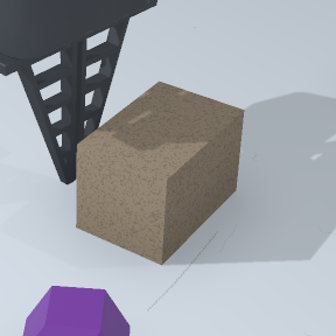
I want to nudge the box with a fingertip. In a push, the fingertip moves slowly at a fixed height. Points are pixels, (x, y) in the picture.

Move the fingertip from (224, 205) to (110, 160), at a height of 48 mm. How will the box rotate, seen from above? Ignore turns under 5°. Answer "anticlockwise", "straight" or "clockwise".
clockwise

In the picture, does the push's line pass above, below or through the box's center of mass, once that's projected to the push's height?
Below it

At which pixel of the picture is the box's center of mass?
(160, 168)
